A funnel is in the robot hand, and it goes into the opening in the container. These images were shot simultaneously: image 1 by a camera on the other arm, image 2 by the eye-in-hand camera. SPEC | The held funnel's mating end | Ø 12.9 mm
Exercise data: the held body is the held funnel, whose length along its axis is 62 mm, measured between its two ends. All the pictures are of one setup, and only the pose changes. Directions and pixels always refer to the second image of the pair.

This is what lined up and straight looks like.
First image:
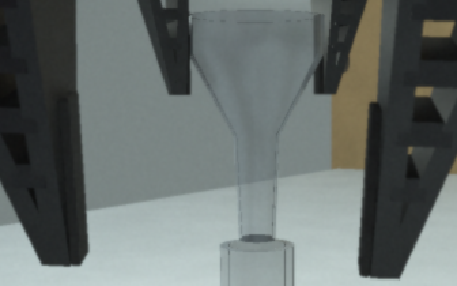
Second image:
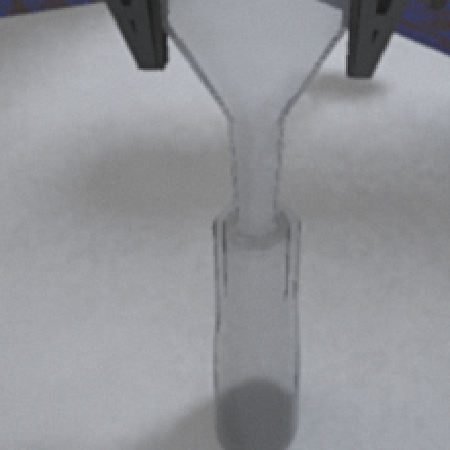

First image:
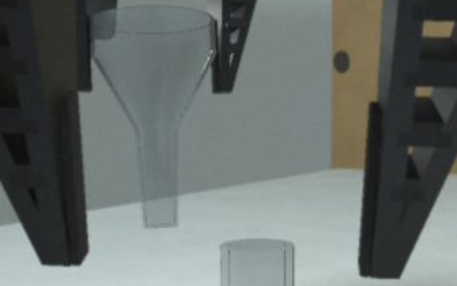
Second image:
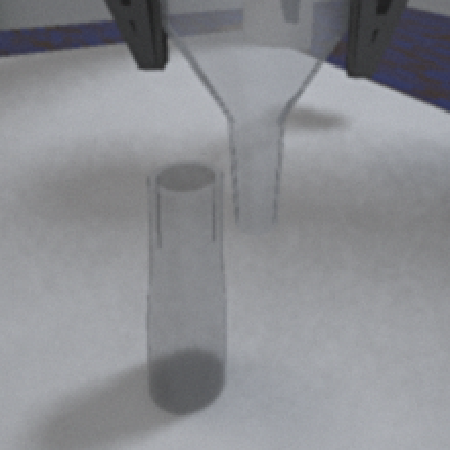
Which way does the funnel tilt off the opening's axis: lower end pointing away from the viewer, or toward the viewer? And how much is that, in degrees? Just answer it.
8 deg away
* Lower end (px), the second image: [256, 220]
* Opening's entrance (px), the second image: [186, 177]
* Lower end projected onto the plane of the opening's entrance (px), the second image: [256, 230]

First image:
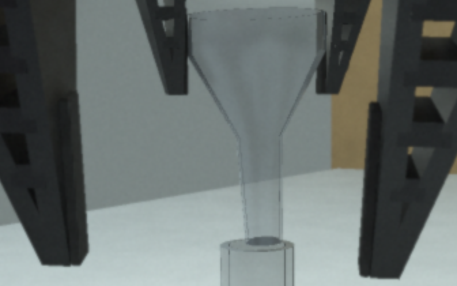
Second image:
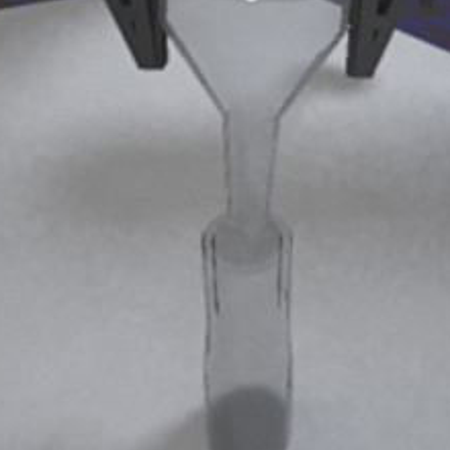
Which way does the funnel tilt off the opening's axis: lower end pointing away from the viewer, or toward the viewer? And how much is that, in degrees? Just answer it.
0 deg
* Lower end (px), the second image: [248, 217]
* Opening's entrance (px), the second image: [247, 238]
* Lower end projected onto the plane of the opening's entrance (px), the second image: [248, 222]

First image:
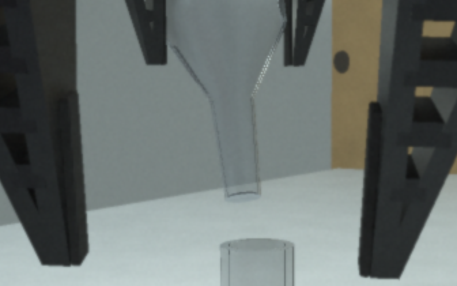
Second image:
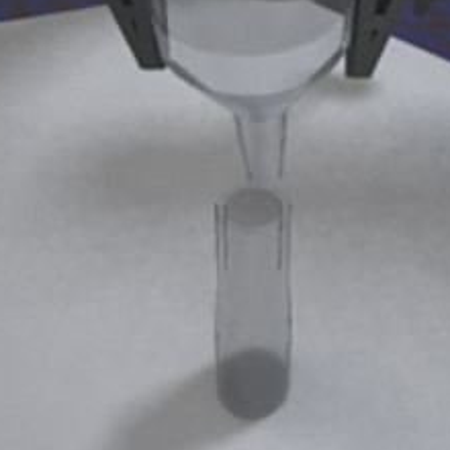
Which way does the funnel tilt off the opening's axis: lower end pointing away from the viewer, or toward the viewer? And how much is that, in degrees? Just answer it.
21 deg away
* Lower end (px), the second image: [264, 172]
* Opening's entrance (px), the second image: [253, 206]
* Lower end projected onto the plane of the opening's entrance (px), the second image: [264, 212]

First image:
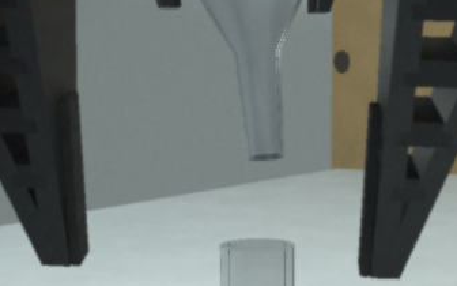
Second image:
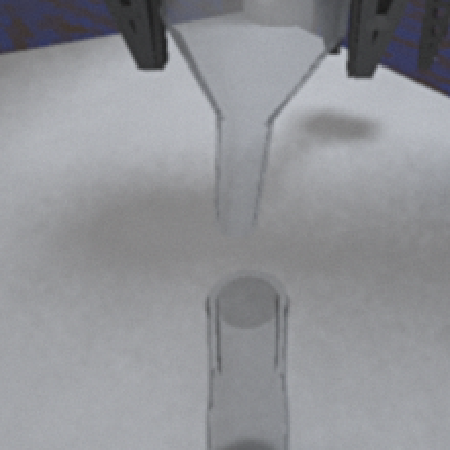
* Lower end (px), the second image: [235, 223]
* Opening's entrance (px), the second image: [247, 301]
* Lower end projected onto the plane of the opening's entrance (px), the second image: [236, 301]

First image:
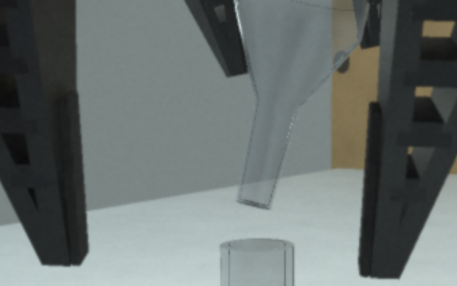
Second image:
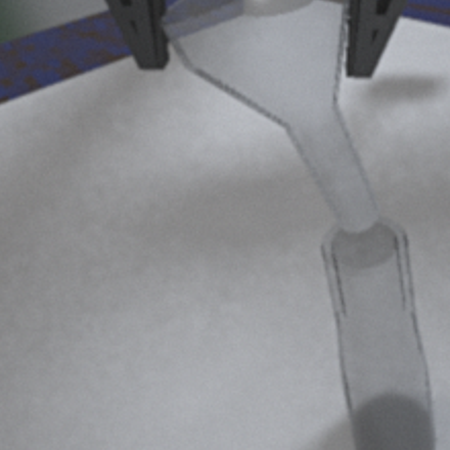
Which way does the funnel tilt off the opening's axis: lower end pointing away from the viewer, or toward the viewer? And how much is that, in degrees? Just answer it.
2 deg toward
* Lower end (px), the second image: [359, 215]
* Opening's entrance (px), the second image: [364, 242]
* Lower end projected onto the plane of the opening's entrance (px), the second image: [365, 252]
